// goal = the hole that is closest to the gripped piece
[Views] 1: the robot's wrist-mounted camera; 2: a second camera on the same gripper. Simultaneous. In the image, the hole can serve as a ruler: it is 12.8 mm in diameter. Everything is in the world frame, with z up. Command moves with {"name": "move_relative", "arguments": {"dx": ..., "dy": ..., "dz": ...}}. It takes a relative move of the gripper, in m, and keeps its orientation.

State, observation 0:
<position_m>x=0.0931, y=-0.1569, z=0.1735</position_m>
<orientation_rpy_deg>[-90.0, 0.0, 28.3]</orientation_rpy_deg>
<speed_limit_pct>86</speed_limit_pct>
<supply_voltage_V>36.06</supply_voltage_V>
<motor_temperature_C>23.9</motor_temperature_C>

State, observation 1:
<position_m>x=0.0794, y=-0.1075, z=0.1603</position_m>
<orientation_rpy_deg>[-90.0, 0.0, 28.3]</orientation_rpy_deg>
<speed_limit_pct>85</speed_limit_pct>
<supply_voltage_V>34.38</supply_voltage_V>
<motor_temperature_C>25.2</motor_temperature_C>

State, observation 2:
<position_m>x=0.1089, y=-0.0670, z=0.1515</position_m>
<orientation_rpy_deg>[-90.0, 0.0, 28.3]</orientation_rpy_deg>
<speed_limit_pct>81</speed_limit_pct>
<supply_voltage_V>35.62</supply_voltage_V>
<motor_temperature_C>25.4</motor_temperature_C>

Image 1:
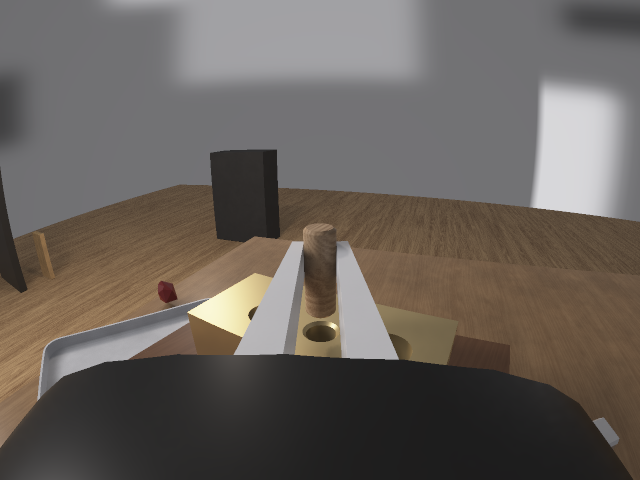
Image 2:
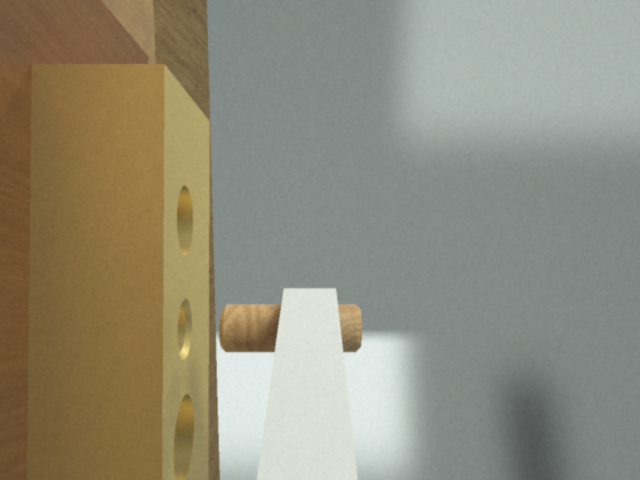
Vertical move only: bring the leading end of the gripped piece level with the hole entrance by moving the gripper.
{"name": "move_relative", "arguments": {"dx": 0.0000, "dy": 0.0000, "dz": -0.0096}}

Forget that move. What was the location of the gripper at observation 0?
x=0.0931, y=-0.1569, z=0.1735

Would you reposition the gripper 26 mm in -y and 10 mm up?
{"name": "move_relative", "arguments": {"dx": 0.0000, "dy": -0.0260, "dz": 0.0100}}
